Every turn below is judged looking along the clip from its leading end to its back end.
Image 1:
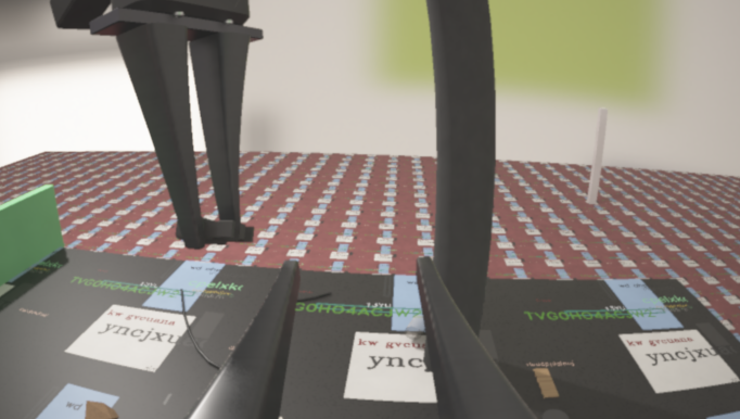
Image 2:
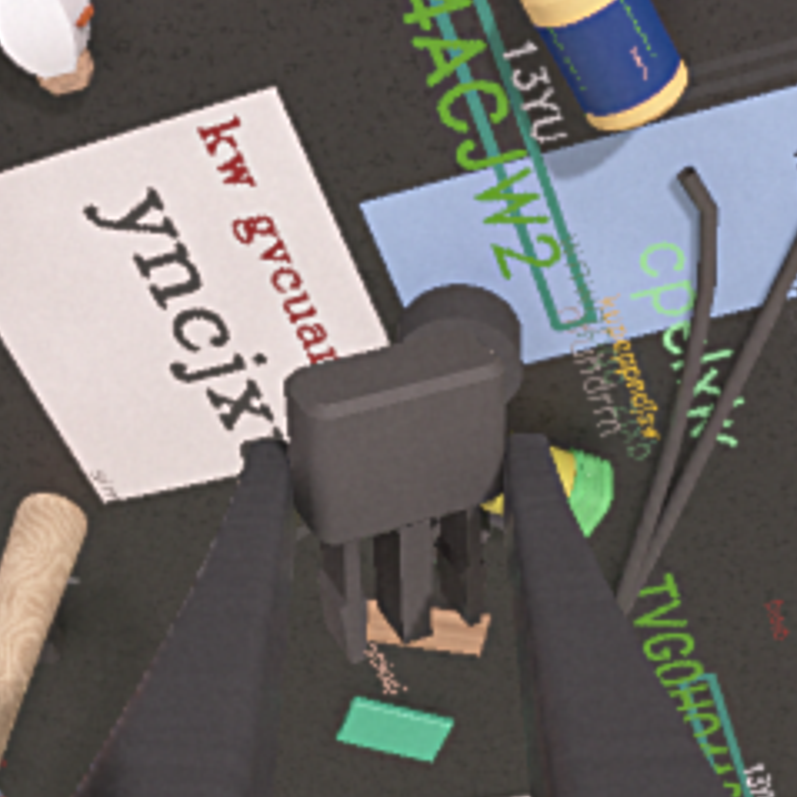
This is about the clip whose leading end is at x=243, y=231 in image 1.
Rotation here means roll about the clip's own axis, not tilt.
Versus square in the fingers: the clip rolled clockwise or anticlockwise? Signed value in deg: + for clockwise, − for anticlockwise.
24
